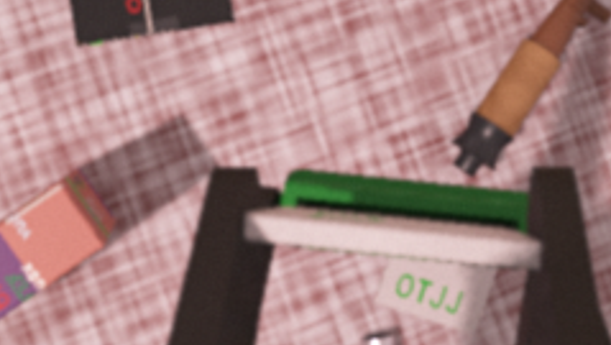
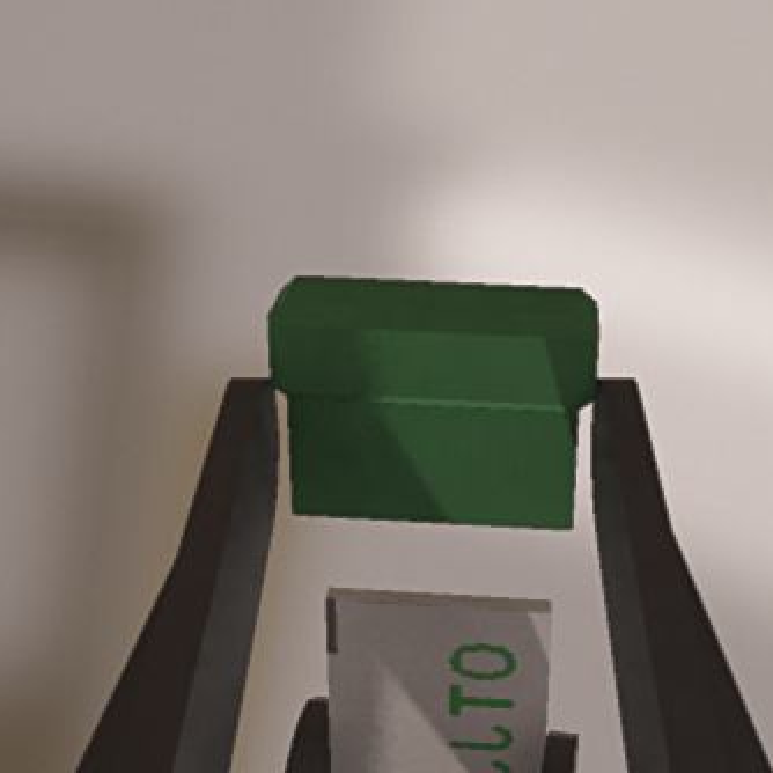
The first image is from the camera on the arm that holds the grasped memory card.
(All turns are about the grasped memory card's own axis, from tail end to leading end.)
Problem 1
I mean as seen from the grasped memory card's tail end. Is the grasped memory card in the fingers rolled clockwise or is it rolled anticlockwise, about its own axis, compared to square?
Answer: clockwise
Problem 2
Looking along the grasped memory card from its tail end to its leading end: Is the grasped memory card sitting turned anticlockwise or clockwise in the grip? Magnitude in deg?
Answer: clockwise, 6°
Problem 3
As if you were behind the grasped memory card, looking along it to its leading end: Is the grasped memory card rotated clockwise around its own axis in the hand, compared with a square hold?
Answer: yes
